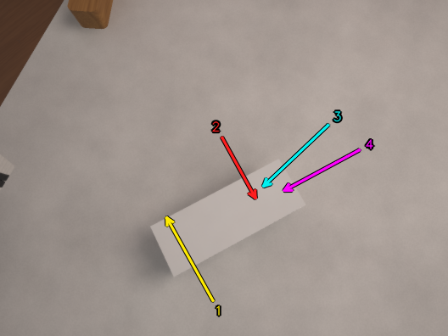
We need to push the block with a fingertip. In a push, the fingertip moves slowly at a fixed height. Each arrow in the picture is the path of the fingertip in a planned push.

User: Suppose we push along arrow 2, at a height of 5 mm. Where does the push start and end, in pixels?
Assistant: From (222, 137) to (255, 197)

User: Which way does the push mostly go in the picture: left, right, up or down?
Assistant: down

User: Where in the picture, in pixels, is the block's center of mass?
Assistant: (229, 217)

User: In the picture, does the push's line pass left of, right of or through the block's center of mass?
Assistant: Right of it

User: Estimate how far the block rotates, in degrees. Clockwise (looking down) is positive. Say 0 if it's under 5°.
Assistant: 24
